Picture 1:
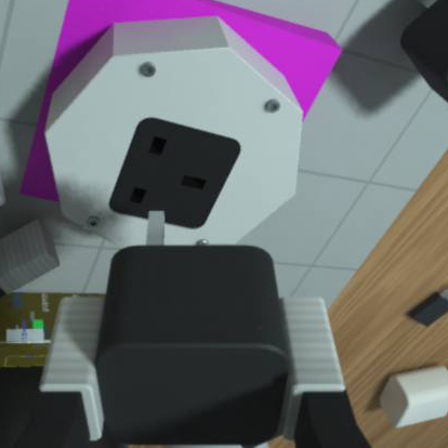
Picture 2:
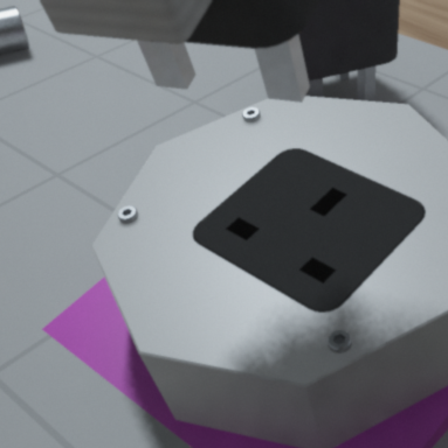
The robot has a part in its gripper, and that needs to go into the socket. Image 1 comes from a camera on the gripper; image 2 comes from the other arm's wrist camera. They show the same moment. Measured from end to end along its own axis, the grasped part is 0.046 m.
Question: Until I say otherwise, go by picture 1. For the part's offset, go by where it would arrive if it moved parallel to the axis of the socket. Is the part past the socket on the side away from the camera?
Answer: No
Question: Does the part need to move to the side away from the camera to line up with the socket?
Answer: Yes
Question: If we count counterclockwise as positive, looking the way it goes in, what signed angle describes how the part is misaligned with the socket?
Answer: 21°
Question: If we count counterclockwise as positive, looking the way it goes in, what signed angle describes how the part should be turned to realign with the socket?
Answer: -21°
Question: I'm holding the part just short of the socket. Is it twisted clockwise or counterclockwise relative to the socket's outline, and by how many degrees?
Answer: Counterclockwise, 21 degrees.
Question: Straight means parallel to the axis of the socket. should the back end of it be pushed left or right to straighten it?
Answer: right
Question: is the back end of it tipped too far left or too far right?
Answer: left
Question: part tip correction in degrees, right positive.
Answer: -6
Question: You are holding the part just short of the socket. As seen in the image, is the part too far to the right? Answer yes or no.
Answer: Yes
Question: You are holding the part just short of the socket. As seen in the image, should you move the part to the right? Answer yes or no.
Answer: No
